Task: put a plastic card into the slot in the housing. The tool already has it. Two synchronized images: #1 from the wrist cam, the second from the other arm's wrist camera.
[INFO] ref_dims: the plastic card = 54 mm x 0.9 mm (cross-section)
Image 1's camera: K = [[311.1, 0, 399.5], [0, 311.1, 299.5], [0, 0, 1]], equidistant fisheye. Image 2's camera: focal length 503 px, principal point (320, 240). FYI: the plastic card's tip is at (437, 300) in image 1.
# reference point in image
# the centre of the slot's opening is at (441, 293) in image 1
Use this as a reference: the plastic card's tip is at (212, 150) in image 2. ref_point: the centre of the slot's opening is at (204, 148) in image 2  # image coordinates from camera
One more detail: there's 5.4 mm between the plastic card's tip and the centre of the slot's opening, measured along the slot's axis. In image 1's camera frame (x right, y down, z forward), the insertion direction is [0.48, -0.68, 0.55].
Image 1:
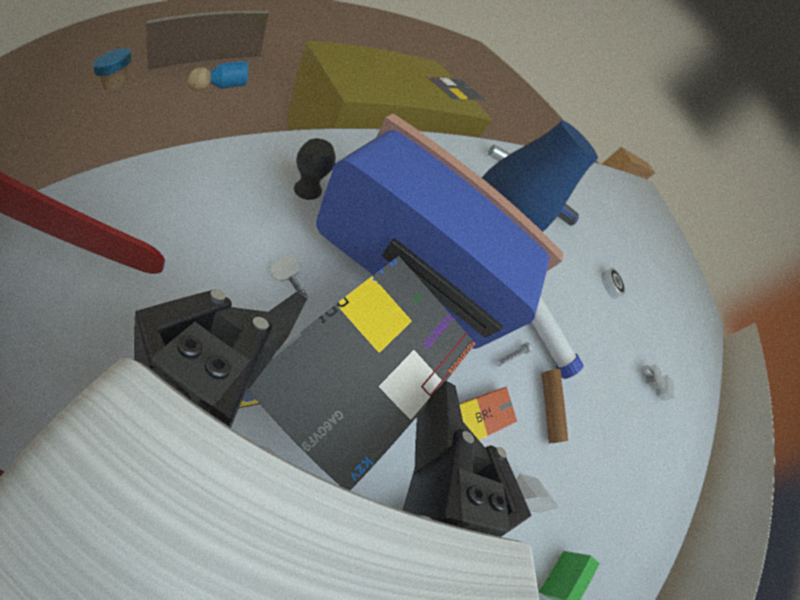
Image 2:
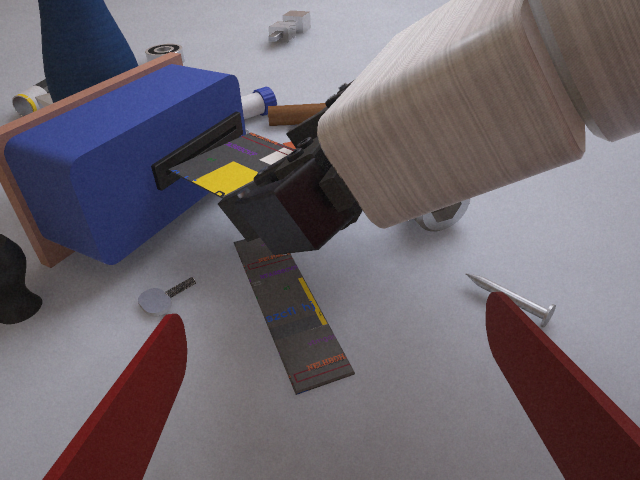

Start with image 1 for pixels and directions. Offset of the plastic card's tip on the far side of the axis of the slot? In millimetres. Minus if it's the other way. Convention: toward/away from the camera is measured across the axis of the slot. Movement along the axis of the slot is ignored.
-0.4
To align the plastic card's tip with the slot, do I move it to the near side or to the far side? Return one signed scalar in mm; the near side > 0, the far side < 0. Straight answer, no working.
-0.4
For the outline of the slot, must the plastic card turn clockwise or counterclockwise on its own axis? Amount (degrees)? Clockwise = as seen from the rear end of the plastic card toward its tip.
2 degrees counterclockwise
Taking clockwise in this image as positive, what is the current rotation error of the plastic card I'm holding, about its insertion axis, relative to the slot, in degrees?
+2°
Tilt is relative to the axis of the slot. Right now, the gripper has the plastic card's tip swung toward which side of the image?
Right
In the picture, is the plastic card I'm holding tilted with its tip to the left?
No
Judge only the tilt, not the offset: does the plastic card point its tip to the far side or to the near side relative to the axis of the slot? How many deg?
2 degrees to the far side
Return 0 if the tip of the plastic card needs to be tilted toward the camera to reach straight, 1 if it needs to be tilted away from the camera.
0
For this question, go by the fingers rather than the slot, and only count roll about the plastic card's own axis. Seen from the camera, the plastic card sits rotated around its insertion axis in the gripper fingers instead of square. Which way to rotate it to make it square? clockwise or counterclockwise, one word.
counterclockwise
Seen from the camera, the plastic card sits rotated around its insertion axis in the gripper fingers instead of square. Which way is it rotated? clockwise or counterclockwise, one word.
clockwise
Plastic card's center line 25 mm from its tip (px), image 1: (404, 334)
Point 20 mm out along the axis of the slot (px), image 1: (423, 324)
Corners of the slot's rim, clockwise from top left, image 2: (166, 171), (235, 125), (236, 129), (167, 175)
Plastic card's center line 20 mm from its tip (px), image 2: (238, 162)
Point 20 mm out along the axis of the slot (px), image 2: (235, 156)
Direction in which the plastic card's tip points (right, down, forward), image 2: [-0.76, -0.38, 0.53]
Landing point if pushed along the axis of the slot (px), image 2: (203, 148)
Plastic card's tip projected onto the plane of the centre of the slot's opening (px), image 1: (442, 292)
